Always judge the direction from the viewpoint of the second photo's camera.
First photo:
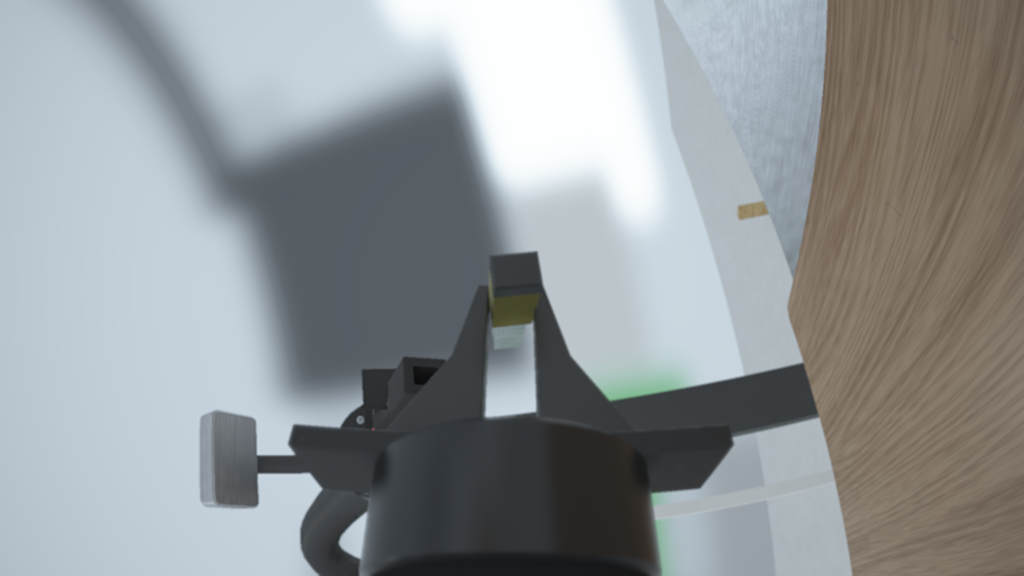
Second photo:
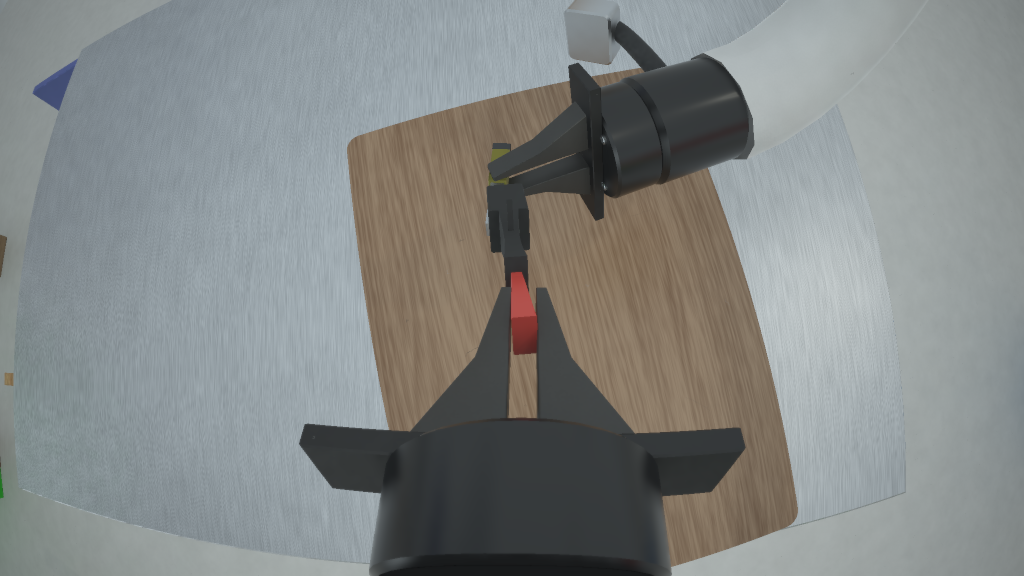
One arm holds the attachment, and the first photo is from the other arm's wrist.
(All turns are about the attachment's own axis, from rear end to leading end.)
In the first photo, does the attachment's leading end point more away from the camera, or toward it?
Toward
